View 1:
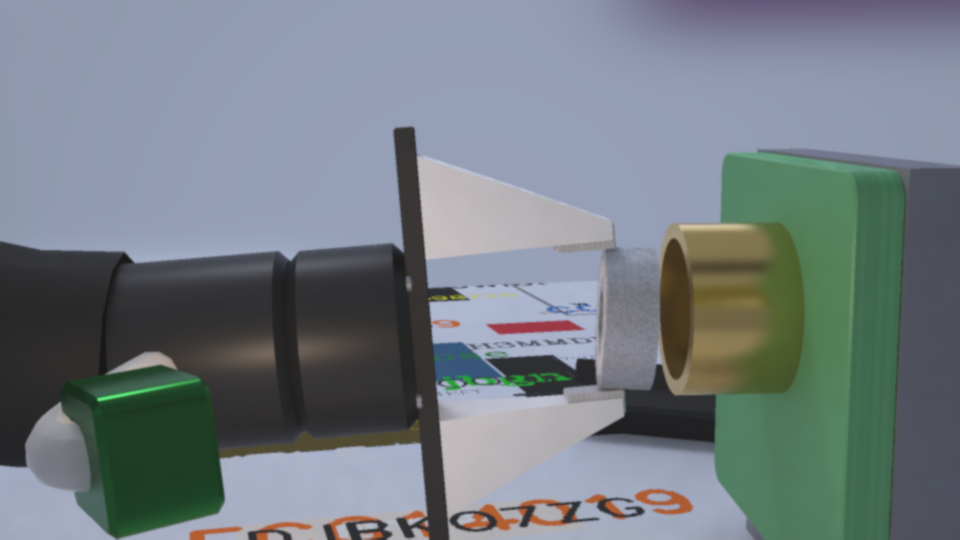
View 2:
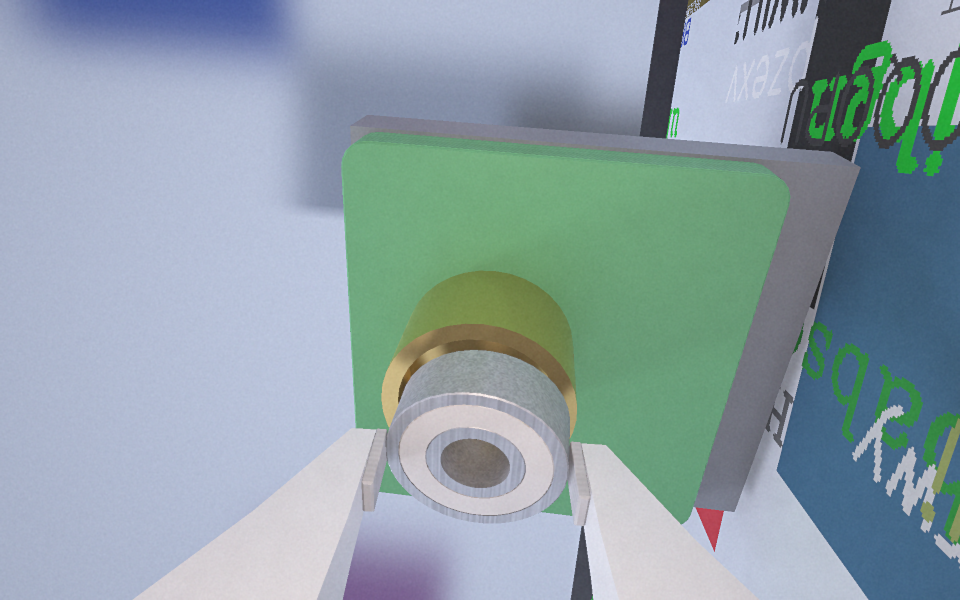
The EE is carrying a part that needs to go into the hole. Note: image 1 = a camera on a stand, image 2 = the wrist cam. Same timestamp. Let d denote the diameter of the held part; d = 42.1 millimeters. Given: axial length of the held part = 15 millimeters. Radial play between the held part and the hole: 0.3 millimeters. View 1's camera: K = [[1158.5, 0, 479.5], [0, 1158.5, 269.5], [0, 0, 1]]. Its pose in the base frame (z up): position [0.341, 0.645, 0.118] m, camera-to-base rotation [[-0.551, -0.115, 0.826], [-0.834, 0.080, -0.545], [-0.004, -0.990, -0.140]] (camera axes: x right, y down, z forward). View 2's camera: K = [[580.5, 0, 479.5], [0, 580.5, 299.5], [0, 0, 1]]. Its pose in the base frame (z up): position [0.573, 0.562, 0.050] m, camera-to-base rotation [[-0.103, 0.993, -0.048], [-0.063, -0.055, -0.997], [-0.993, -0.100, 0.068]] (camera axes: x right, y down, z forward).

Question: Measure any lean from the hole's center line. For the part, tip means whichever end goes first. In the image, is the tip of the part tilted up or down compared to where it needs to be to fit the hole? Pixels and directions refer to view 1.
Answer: down

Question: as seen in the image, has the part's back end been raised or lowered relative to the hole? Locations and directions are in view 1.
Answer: it's been raised.

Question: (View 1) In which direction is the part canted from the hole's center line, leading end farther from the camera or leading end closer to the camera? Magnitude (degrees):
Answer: Closer, 5°

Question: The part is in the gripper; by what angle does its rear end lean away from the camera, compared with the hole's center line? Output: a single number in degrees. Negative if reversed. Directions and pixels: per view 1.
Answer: 5

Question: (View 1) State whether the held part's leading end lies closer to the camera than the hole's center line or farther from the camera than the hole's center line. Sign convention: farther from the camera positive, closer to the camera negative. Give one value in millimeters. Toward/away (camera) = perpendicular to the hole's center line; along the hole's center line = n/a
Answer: -3

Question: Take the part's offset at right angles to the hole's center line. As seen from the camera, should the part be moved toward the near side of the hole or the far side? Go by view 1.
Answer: far
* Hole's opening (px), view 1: [674, 309]
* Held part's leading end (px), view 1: [651, 319]
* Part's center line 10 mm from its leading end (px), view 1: [617, 317]
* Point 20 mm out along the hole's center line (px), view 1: [607, 309]
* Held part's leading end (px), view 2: [484, 418]
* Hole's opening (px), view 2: [477, 409]
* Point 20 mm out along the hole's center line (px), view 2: [468, 462]
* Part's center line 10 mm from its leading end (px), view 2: [478, 448]
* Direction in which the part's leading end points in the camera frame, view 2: [0.15, -0.53, 0.83]
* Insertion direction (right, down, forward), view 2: [0.11, -0.46, 0.88]
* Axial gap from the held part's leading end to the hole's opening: 8 mm
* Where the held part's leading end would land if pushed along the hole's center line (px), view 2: [487, 399]
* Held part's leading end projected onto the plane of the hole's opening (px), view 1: [676, 318]

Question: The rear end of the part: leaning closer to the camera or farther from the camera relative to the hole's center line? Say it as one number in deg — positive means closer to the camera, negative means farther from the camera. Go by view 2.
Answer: -5

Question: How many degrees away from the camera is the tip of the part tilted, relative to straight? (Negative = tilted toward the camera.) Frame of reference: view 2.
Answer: -5°
